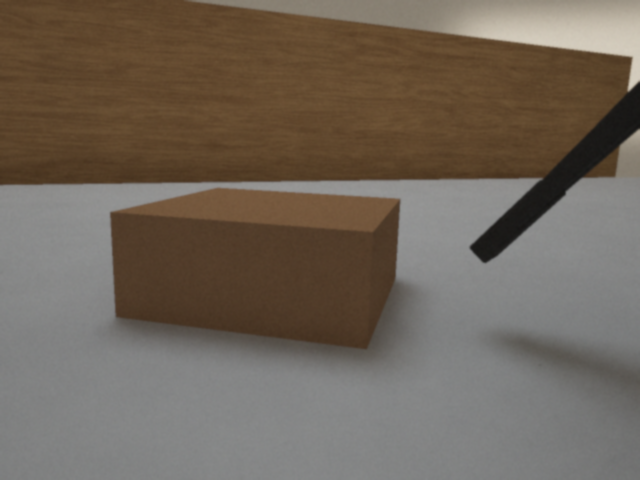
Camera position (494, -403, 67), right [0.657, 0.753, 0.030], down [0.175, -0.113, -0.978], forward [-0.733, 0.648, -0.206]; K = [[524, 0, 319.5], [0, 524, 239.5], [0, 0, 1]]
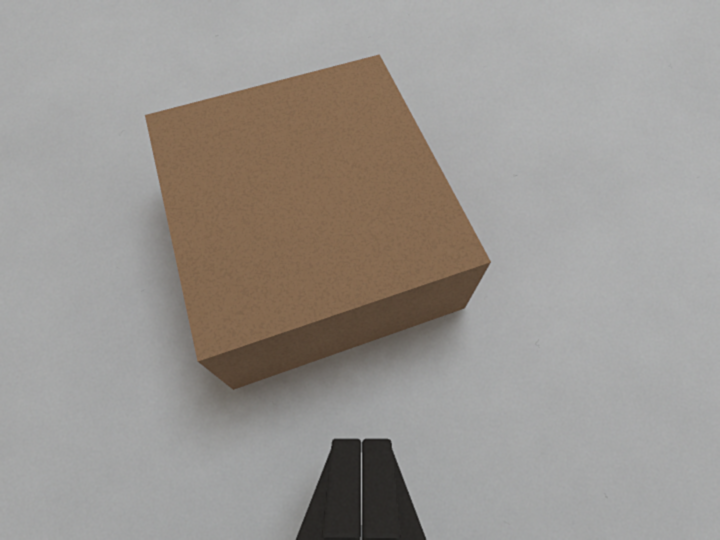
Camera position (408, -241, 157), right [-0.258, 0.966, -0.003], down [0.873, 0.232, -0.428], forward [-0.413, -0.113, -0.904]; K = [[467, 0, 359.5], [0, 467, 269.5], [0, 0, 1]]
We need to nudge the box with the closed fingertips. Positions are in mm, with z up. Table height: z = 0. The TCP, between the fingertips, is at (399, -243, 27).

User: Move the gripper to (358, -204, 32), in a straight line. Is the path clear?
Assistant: Yes

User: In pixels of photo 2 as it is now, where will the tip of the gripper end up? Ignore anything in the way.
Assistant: (535, 335)

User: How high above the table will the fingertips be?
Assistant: 32 mm
